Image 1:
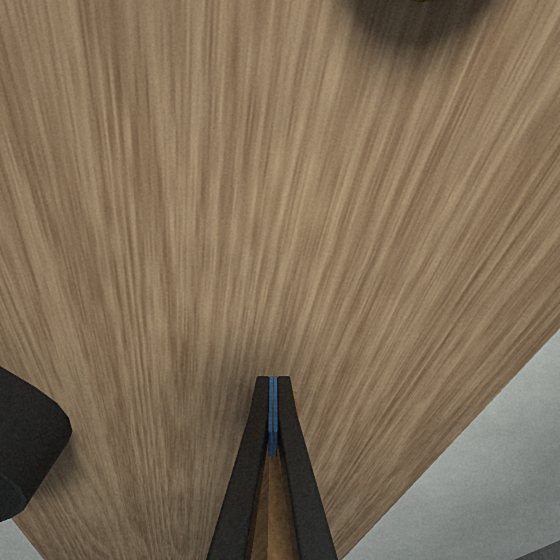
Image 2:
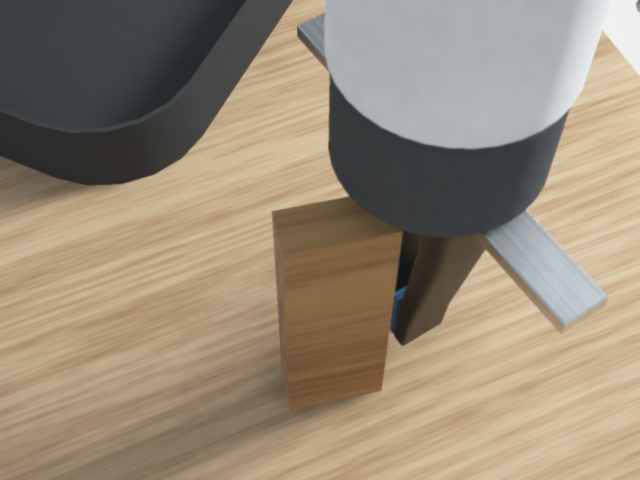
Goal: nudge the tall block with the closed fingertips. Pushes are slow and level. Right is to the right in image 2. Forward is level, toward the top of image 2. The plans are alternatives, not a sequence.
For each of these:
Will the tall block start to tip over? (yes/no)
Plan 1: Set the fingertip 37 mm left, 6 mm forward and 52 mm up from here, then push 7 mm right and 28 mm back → yes
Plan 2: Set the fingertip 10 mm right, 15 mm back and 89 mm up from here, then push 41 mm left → yes
